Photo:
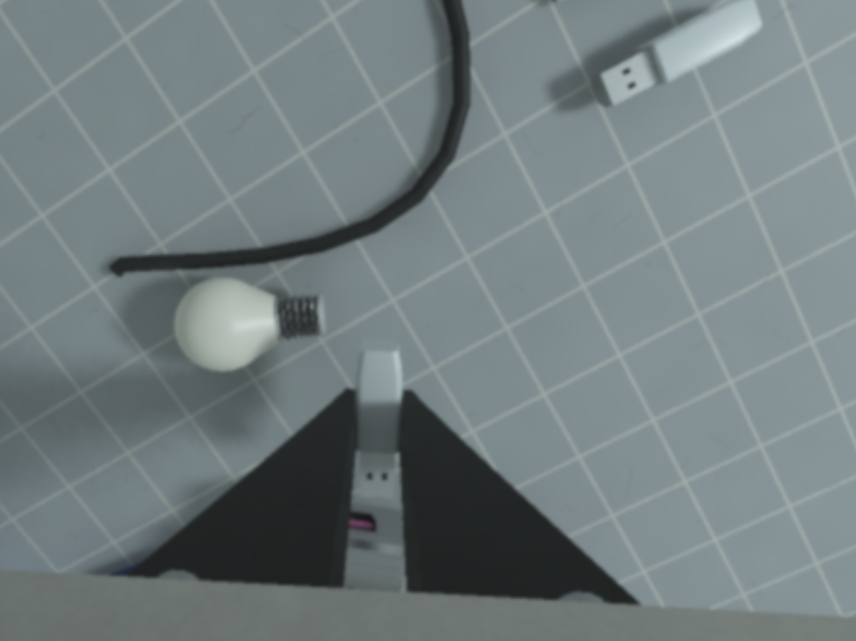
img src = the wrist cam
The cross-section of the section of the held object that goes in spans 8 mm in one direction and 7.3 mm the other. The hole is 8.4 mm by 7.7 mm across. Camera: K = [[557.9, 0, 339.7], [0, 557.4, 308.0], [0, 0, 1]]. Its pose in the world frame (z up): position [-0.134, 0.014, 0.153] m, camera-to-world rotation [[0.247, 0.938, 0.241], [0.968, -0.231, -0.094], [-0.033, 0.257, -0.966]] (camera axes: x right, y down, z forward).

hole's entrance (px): (360, 521)
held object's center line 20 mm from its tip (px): (378, 411)
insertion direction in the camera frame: [-0.15, 0.95, 0.26]
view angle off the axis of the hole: 55°
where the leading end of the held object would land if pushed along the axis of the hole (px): (364, 555)
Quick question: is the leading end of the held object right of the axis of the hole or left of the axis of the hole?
right
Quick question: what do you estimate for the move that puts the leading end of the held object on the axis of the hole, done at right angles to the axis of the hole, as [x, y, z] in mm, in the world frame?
[-0.3, -0.7, -13.5]
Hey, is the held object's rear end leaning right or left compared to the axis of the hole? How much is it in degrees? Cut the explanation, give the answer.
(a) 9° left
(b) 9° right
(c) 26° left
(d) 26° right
a
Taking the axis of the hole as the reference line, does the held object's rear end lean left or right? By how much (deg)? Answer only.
9° left
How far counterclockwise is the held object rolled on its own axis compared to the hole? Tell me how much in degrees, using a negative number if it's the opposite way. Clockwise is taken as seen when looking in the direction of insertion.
-3
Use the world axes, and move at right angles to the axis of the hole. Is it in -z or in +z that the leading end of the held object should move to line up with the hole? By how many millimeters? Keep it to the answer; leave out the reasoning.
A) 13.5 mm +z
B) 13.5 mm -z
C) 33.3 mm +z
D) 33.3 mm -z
B
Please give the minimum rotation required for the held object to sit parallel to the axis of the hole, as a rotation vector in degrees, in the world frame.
[1, 2, -8]
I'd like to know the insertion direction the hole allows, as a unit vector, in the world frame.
[0.92, -0.39, 0.00]
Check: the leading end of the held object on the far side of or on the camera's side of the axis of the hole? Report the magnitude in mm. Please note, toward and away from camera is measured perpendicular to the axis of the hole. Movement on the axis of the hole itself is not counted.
13.3 mm to the camera's side
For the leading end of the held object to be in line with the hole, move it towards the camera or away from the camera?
away
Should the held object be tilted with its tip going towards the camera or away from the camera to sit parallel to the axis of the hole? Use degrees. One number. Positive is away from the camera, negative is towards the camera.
1
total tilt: 9°
